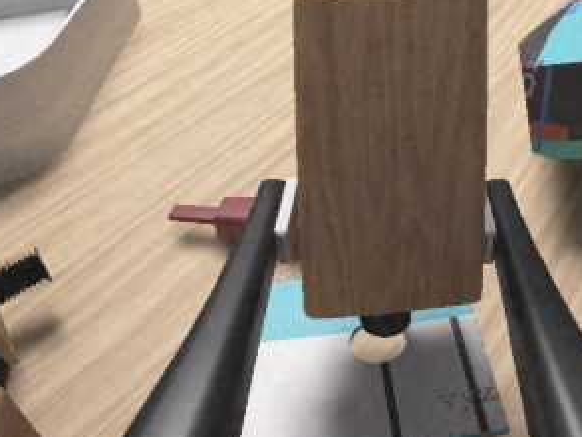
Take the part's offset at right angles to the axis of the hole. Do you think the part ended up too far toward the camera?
No

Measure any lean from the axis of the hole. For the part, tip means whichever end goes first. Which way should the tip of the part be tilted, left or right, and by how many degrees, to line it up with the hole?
Right, 4 degrees

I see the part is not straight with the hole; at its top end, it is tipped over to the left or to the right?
It is tipped to the right.

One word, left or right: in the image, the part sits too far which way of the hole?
right

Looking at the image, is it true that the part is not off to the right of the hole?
No
